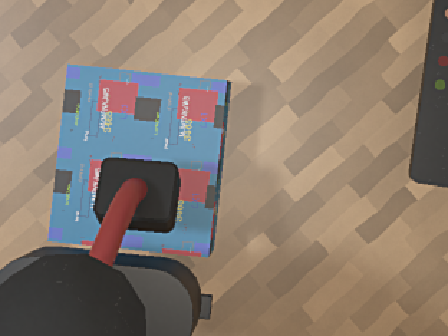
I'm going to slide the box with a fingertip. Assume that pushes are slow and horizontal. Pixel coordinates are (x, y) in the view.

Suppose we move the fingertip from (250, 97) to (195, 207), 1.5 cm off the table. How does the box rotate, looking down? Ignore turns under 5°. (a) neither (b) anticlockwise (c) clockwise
c
